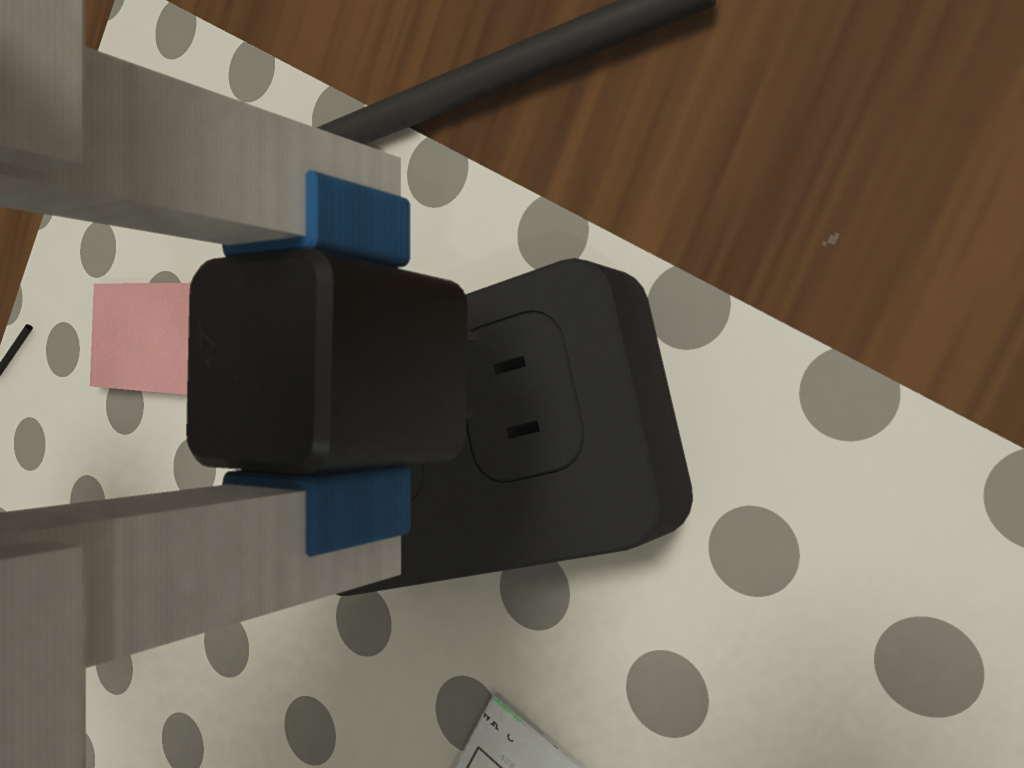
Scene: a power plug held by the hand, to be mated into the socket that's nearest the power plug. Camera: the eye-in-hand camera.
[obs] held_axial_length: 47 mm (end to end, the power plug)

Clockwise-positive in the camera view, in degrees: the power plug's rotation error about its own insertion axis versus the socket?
13.9°
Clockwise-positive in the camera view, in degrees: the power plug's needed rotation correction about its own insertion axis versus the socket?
-13.9°
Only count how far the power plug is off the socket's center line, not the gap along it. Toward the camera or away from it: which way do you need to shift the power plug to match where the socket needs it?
Away
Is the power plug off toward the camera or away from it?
toward
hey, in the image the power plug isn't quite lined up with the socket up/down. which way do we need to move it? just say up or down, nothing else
down
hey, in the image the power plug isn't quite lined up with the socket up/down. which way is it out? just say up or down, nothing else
up
